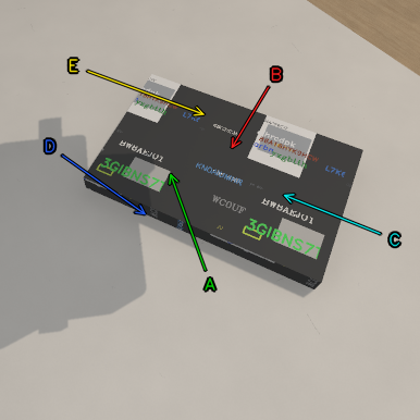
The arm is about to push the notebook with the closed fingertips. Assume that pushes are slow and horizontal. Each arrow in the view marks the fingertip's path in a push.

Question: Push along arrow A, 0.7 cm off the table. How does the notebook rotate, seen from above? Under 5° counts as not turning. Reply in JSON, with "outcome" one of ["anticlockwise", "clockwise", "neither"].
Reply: {"outcome": "clockwise"}
